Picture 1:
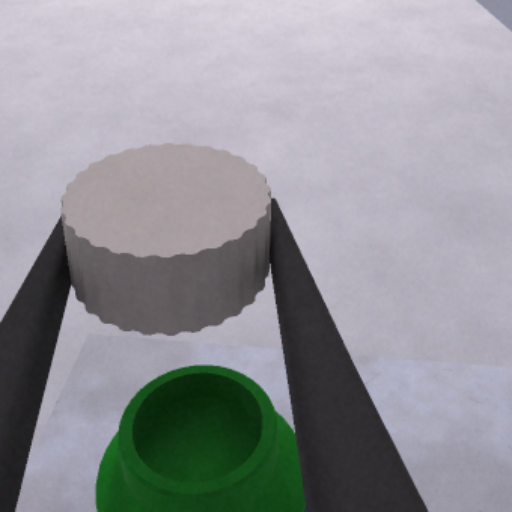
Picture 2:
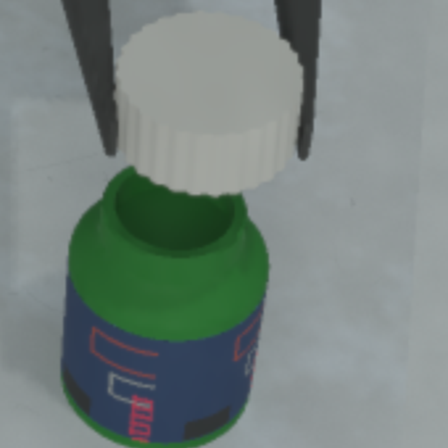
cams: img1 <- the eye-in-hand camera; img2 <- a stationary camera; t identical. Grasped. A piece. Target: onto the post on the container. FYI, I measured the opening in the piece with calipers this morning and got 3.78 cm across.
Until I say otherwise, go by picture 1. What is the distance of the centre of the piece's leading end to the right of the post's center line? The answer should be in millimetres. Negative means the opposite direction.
-2.5
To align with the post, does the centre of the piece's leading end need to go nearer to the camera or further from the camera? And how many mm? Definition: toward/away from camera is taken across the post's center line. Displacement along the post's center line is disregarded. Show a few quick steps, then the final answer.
Picture 1: lower end at [171, 265], post at [197, 423]
Picture 2: lower end at [204, 130], post at [174, 206]
Let g be the gap along the axis, d the offset away from picture 1's camera, and s the offset to the right in picture 1
s ≈ -2.5 mm
In picture 1 it looks 33.0 mm out along the axis: 0.63 g + 0.77 d + 0.01 s = 33.0
In picture 2 it looks 18.6 mm out along the axis: 0.7 g - 0.69 d - 0.16 s = 18.6
Solving: g = 37.8 mm, d = 12.0 mm
=> 12.0 mm nearer
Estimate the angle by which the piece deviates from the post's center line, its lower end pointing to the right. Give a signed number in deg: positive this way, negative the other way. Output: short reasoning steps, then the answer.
Lower end at [171, 265]
10 mm back along its center line: [169, 228]
If it were straight, that would be at [167, 228]
The difference has a component of 1.6 px to the right
At about 4.71 px/mm, that's 1.6 / 4.71 = 0.3 mm
Its top leans asin(0.3 / 10) = 2° that way, so its lower end points to the left
=> -2
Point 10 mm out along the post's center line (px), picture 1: [195, 393]
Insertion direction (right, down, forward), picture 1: [0.03, 0.87, 0.49]
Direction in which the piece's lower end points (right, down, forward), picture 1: [-0.01, 0.87, 0.49]
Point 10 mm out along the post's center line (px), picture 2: [177, 178]
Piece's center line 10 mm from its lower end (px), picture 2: [207, 100]
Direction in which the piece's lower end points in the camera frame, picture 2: [0.03, 0.76, 0.65]
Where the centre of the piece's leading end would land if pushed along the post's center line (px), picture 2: [191, 240]
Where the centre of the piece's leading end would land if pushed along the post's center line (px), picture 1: [183, 385]
